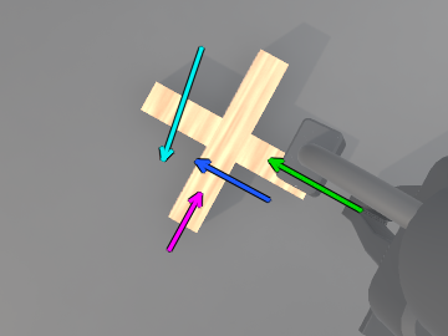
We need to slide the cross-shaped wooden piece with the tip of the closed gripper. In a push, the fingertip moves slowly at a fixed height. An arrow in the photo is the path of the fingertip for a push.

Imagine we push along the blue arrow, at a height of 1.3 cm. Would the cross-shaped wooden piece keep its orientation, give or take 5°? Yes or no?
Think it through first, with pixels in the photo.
The push goes from [268, 199] to [197, 161].
In the photo, it goes mostly left.
The center of mass is at [228, 140].
The push's line passes below the center of mass.
Pushing left, below the center of mass, turns it clockwise.
Answer: No
